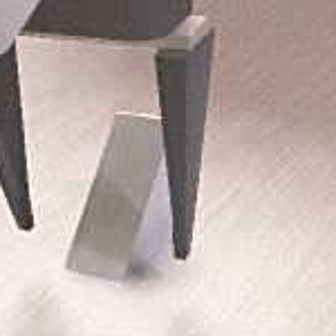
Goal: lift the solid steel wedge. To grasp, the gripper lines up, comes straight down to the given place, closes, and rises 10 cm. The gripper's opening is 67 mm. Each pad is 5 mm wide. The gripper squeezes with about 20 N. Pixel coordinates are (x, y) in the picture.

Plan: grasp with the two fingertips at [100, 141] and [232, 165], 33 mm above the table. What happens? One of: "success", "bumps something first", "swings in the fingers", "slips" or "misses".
success
